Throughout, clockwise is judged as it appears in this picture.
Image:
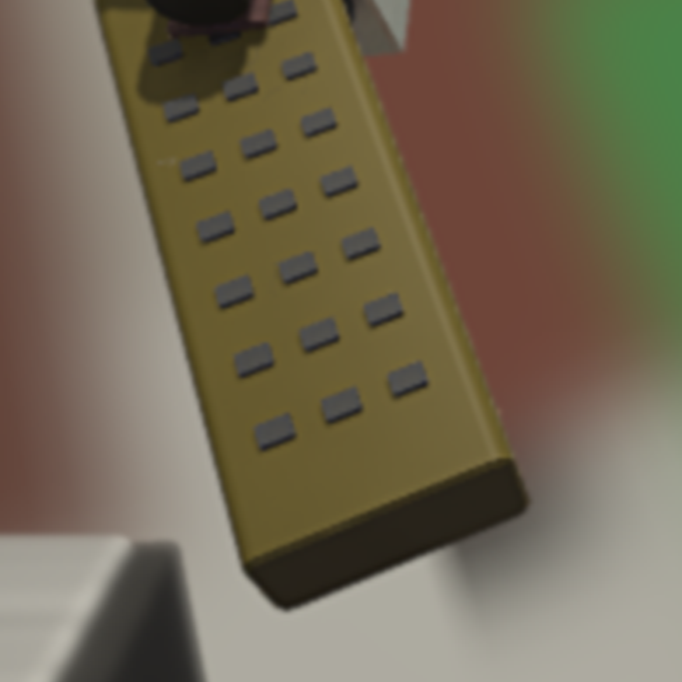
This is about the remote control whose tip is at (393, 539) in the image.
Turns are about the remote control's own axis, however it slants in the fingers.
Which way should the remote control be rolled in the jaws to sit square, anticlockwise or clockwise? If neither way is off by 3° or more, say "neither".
anticlockwise
